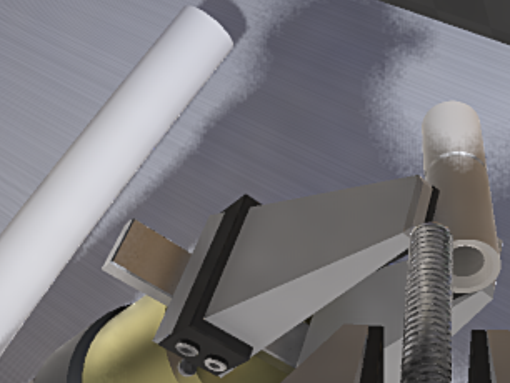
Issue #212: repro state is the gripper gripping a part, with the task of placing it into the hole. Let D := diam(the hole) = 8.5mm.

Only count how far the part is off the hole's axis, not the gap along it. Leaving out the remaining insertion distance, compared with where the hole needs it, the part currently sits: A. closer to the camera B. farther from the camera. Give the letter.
A
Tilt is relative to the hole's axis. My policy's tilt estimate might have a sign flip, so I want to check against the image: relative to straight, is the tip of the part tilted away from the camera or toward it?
The tip is tilted toward the camera.
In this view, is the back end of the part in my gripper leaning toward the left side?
Yes
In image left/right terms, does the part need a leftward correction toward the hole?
No
